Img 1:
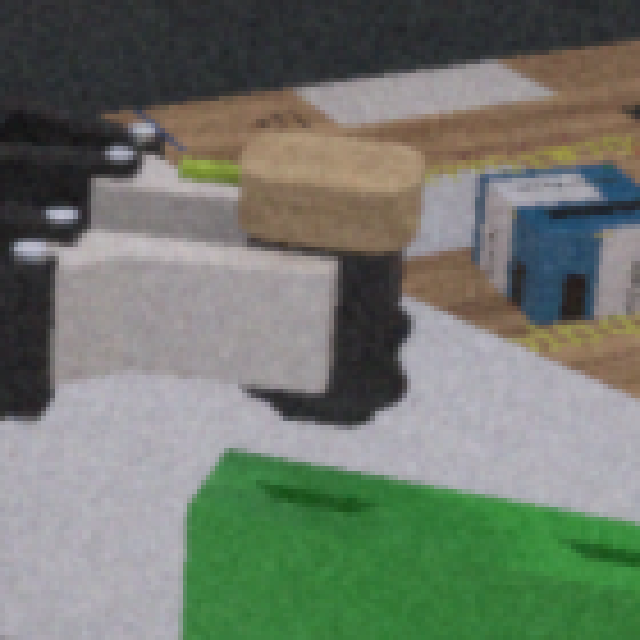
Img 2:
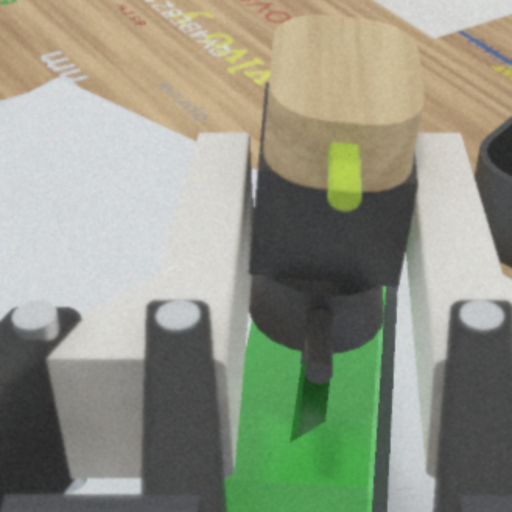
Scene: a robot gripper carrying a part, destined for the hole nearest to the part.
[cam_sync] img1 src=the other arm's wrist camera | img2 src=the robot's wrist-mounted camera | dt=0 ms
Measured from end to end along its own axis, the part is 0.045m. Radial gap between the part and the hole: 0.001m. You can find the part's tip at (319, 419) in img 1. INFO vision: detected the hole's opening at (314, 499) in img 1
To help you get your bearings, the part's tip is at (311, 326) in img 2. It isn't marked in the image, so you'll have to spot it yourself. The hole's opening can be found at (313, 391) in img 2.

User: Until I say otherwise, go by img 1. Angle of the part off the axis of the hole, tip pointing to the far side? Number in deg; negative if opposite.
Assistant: 6
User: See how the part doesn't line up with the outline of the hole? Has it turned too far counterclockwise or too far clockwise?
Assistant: counterclockwise
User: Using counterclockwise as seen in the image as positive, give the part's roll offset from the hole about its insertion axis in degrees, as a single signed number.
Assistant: 5
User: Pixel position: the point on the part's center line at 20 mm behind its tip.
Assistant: (325, 308)
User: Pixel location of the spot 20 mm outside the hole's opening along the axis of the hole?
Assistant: (322, 386)
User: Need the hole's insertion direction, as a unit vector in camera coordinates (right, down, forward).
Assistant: [-0.05, 0.96, 0.28]
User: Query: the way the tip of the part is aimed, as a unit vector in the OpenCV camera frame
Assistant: [-0.03, 0.92, 0.38]
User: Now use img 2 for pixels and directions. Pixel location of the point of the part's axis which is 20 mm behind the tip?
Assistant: (325, 221)
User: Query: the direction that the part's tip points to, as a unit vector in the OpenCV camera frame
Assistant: [-0.11, 0.80, 0.59]
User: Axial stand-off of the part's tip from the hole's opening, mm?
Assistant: 14.1 mm
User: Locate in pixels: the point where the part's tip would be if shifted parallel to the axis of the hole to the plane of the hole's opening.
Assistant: (312, 392)
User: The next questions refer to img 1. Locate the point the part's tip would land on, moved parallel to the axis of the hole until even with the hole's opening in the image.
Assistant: (313, 498)
